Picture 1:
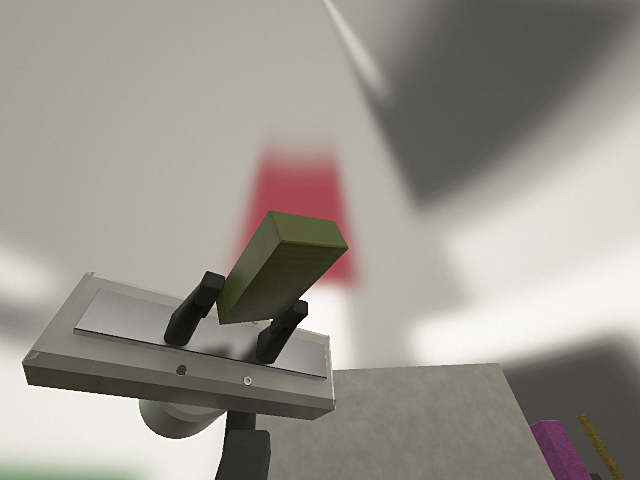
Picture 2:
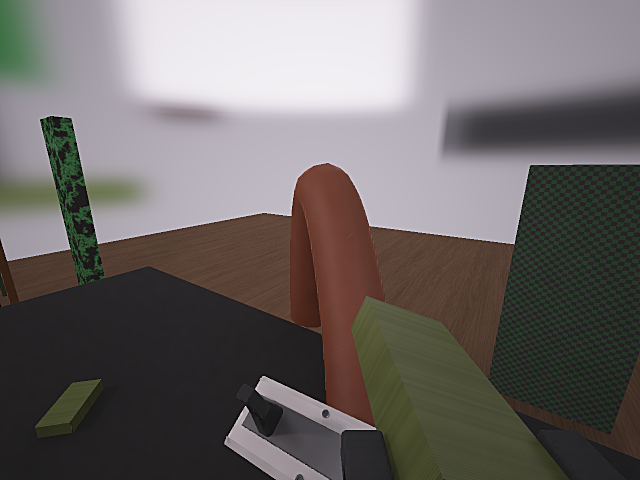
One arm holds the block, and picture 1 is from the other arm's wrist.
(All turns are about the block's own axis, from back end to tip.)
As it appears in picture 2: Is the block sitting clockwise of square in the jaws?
yes

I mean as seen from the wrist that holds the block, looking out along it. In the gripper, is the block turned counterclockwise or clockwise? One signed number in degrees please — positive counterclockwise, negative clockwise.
-21

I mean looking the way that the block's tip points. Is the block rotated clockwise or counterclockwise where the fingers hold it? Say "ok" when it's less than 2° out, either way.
clockwise

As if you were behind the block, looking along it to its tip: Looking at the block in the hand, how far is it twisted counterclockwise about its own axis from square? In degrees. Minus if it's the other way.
-21
